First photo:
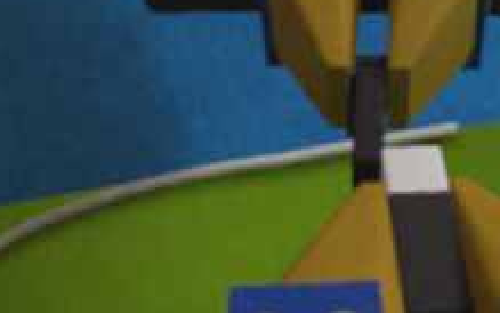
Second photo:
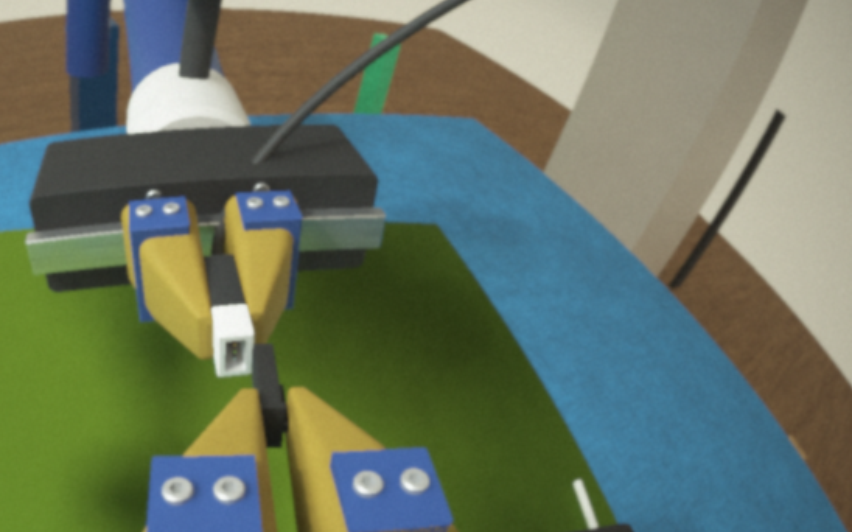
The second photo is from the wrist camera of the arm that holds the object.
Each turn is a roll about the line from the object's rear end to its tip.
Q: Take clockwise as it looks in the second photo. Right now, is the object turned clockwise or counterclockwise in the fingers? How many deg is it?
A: 0 degrees

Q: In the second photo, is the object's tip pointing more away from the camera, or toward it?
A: away

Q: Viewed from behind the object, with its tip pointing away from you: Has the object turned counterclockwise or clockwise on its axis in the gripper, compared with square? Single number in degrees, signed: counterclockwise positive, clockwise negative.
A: 0
